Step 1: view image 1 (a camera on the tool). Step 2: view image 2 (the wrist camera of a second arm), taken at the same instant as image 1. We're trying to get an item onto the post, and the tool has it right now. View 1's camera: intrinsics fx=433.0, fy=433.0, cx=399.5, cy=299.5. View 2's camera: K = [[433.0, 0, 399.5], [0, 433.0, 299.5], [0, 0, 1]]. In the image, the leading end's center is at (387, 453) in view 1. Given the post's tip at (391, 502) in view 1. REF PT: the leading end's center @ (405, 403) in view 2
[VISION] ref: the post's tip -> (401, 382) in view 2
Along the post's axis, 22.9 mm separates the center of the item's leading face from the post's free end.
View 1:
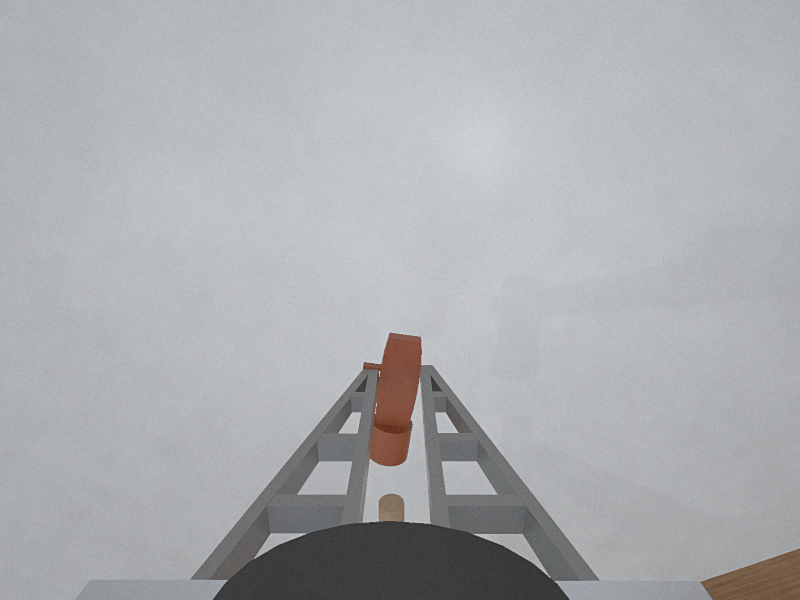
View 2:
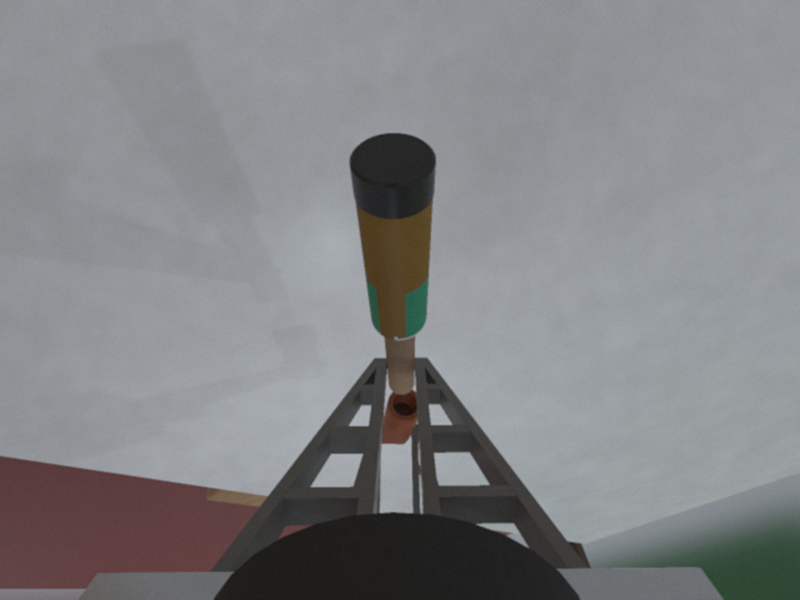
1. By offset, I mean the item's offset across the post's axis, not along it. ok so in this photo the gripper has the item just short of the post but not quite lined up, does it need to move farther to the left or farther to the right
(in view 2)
farther to the left
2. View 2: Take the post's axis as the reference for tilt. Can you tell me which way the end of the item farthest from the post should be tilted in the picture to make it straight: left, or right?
Right
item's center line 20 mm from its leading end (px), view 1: (394, 408)
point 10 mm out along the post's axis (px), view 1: (390, 481)
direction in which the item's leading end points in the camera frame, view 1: [-0.14, 0.95, 0.28]
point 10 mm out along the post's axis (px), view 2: (401, 392)
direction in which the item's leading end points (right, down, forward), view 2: [0.13, -0.58, -0.80]
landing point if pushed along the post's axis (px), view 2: (404, 381)
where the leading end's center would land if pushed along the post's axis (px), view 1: (388, 502)
